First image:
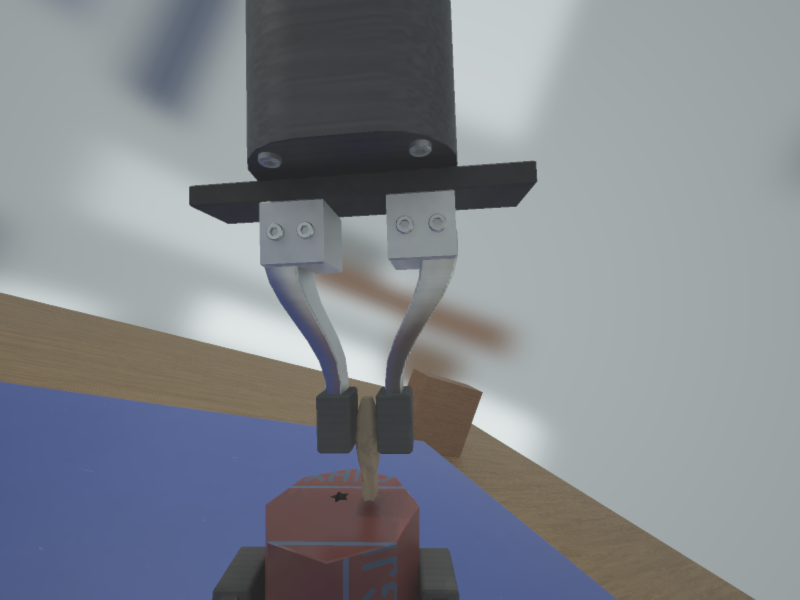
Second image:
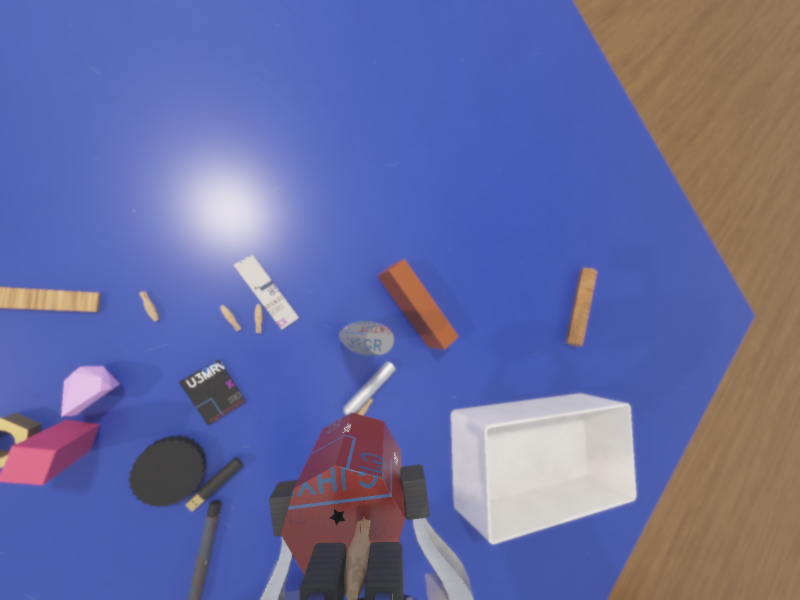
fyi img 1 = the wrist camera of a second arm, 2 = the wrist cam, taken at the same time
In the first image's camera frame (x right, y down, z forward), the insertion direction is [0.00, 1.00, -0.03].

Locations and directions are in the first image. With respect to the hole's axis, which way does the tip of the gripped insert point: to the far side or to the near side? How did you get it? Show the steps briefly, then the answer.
If it were straight, the gripped insert would be seen about 61° from end-on
It's seen about 63° from end-on
Its back end leans 63 - 61 = 2° to the far side, so its tip points to the near side
Answer: near side
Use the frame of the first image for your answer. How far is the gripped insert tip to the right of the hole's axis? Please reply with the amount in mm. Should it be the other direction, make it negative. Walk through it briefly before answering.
Tip at (369, 497), hole at (340, 496)
Gap along the axis ≈ 1.1 mm
Pushed straight in, it lands at (369, 501)
Its miss has a component of 29.9 px right
Scale that way ≈ 3.65 px/mm
Offset = 29.9 / 3.65 = 8.2 mm
Answer: 8.2
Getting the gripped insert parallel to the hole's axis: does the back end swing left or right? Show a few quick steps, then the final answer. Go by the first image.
Tip at (369, 497)
20 mm back along its center line: (367, 422)
If it were straight, that would be at (370, 423)
The difference has a component of 2.2 px left
At about 3.65 px/mm, that's 2.2 / 3.65 = 0.6 mm
Its back end leans asin(0.6 / 20) = 2° that way, so its tip points right
Answer: right
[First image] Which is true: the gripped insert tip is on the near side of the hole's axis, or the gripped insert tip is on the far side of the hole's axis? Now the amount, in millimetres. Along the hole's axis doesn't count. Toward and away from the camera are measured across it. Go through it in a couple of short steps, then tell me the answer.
The first image: tip at (369, 497), hole at (340, 496)
The second image: tip at (364, 522), hole at (337, 516)
Let g be the gap along the axis, d the offset away from the first image's camera, and s the offset to the right in the first image
s ≈ 8.2 mm
In the first image it looks -0.8 mm out along the axis: 0.88 g + 0.48 d - 0.02 s = -0.8
In the second image it looks 0.0 mm out along the axis: 0.57 g - 0.74 d - 0.37 s = 0.0
Solving: g = 1.1 mm, d = -3.3 mm
Answer: near side, 3.3 mm
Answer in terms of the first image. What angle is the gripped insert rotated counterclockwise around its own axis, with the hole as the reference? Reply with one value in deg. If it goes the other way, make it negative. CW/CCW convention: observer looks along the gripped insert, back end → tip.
-17
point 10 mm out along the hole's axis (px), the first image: (340, 460)
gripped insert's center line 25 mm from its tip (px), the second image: (353, 588)
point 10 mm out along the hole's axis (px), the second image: (332, 539)
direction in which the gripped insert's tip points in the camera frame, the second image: [0.02, 0.00, 1.00]
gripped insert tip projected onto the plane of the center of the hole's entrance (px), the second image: (364, 520)
